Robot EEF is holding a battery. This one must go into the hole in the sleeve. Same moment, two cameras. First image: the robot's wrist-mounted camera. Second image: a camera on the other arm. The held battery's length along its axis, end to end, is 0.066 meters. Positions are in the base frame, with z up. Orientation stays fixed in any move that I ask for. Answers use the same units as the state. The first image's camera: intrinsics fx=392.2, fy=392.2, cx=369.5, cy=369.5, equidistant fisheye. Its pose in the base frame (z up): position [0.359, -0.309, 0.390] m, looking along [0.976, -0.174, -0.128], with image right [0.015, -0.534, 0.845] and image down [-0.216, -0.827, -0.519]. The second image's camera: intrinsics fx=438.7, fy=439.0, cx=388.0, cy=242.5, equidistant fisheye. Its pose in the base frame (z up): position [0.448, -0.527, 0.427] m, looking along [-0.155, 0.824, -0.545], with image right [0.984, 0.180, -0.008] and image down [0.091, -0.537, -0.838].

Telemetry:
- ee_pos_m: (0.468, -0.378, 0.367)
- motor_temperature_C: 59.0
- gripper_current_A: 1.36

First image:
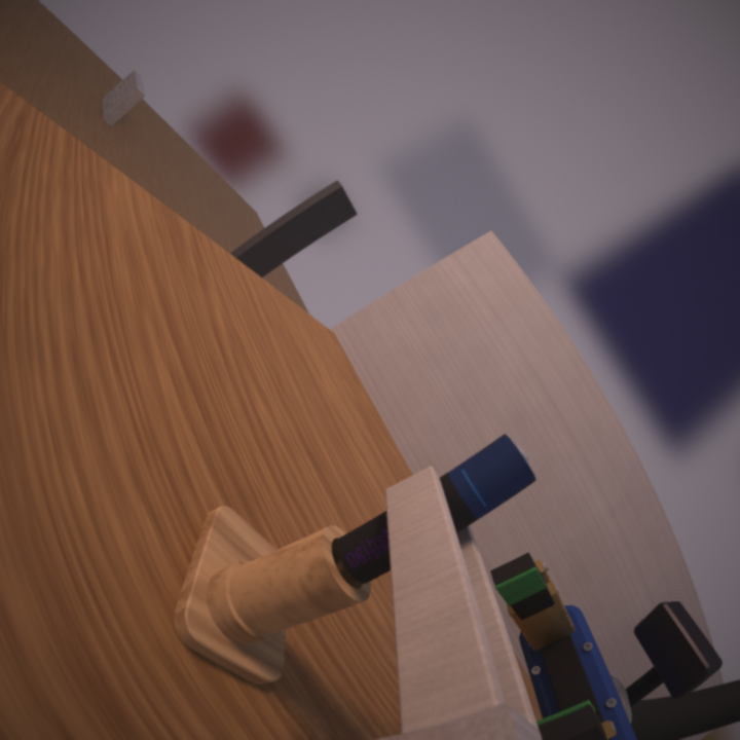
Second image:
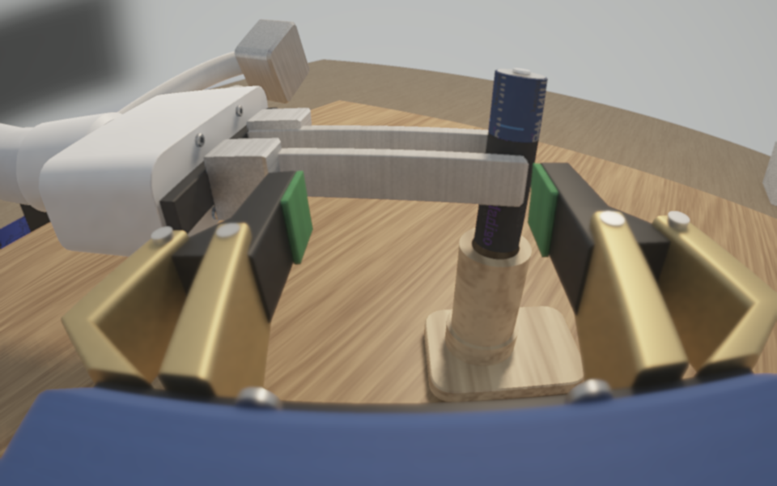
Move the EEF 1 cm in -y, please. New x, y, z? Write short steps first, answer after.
Now at (0.468, -0.378, 0.367)
Move by (0.000, -0.010, 0.000)
x: 0.468 + 0.000 = 0.468
y: -0.378 - 0.010 = -0.388
z: 0.367 + 0.000 = 0.367
Answer: (0.468, -0.388, 0.367)

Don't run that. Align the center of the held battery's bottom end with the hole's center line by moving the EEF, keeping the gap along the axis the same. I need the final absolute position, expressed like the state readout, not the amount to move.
(0.468, -0.378, 0.367)
